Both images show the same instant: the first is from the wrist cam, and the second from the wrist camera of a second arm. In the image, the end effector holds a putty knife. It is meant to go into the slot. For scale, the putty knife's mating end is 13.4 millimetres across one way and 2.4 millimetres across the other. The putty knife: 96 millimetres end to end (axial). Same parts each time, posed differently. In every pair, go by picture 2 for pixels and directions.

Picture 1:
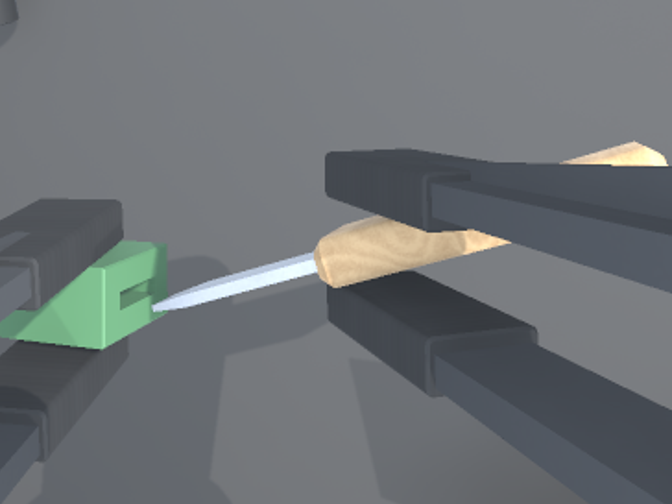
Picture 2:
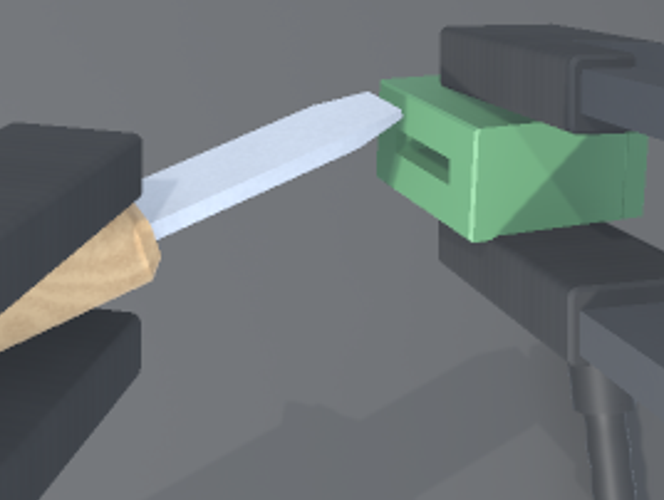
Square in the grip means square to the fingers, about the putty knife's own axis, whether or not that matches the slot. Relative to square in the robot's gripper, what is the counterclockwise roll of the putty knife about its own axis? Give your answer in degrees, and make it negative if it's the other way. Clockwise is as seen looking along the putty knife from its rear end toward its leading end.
-2
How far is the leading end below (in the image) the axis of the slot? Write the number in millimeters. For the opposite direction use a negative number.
-7.3
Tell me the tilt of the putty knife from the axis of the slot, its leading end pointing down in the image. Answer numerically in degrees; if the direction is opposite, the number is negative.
-17
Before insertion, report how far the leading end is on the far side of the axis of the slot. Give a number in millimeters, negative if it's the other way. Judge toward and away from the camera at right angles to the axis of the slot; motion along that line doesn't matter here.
8.0
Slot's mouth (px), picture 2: [421, 155]
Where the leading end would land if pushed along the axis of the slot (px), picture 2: [387, 103]
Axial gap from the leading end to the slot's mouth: 0.3 mm

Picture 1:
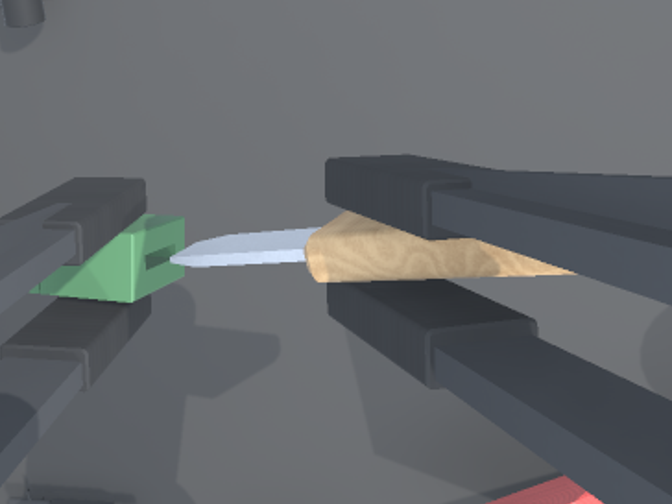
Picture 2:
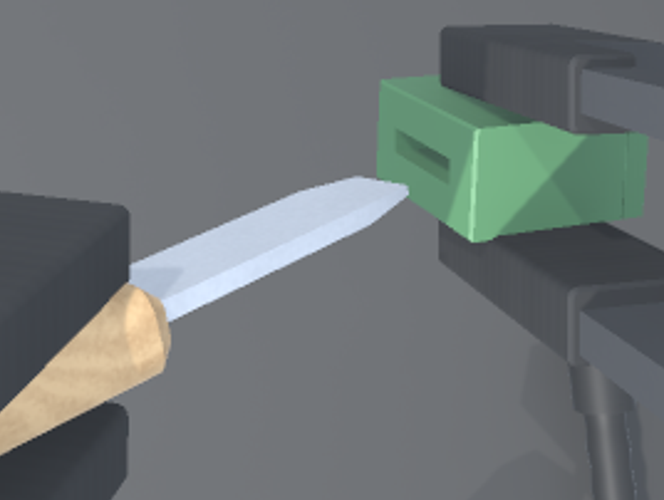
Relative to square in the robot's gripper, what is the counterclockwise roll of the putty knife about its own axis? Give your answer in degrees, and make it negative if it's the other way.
10
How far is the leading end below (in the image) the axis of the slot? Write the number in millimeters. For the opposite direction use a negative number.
3.2
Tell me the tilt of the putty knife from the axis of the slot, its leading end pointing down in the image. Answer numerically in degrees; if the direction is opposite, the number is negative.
-14
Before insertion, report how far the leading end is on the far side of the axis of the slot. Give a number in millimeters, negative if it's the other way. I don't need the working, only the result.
-2.4
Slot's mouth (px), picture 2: [421, 155]
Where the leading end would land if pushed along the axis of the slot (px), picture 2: [433, 178]
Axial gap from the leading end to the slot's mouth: 7.5 mm

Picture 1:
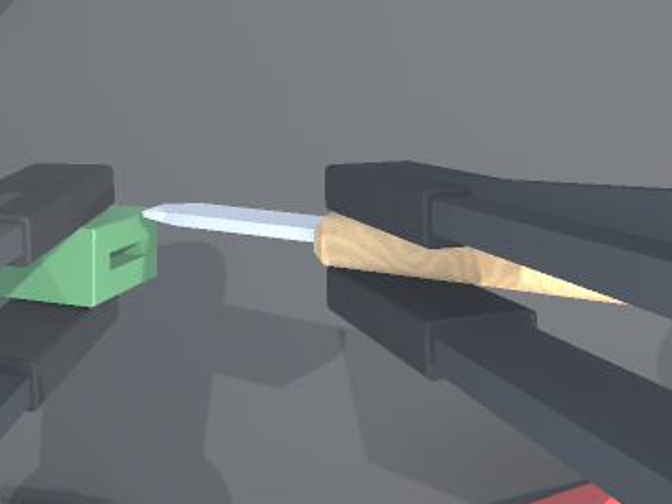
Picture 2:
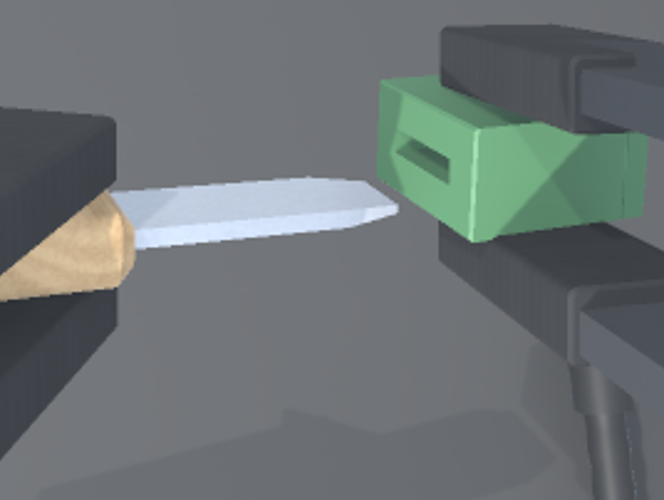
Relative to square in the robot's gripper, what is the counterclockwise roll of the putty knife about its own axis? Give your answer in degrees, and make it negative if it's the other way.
0
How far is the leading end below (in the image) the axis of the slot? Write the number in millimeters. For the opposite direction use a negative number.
4.8
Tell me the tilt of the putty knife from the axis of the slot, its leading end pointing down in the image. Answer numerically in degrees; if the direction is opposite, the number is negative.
2
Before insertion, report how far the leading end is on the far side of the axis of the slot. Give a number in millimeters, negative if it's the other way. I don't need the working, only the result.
9.3
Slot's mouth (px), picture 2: [421, 155]
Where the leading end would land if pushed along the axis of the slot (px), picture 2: [393, 195]
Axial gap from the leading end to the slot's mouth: 2.1 mm

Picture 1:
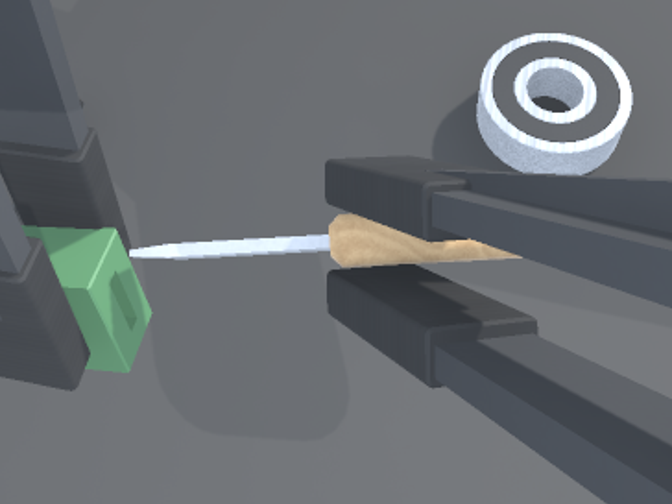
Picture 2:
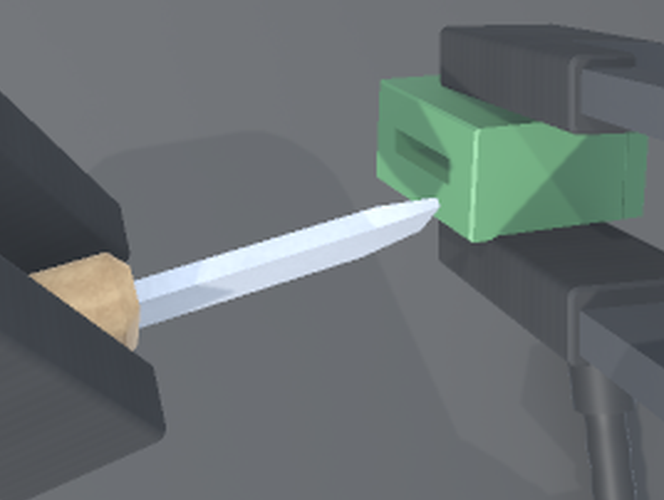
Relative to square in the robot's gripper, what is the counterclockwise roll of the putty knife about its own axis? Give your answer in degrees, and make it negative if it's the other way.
-14
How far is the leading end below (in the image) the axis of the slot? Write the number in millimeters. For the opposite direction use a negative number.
7.4
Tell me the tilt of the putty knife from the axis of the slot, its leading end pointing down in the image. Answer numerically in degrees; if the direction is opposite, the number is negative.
-9
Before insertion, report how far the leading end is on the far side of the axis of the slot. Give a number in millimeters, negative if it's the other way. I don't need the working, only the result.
-6.4
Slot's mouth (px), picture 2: [421, 155]
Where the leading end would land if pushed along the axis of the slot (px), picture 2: [454, 210]
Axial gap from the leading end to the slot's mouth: 3.7 mm

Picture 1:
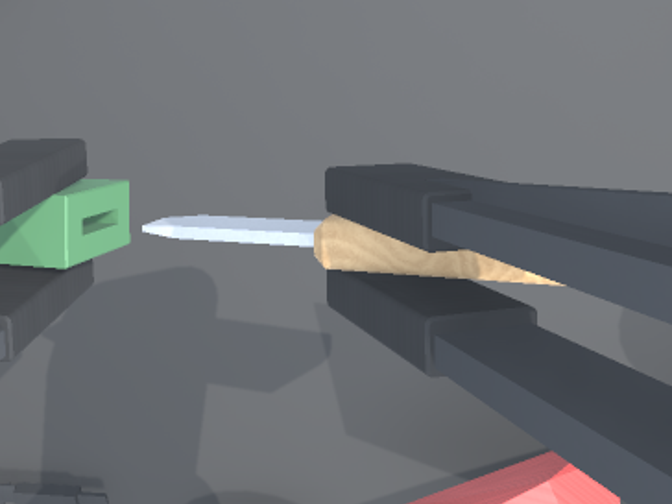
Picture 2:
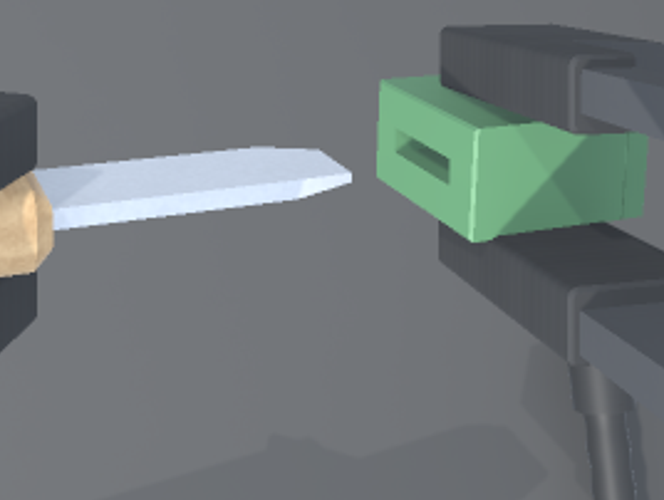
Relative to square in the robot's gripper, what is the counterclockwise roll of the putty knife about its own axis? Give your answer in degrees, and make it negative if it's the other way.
0
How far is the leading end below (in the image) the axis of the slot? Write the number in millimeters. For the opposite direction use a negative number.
0.0
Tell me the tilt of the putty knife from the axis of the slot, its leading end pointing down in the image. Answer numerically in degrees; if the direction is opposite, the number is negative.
0
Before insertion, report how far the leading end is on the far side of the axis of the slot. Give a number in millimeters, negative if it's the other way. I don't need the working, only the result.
0.0
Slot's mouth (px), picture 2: [421, 155]
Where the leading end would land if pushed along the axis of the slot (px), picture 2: [421, 155]
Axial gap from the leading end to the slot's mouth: 12.6 mm
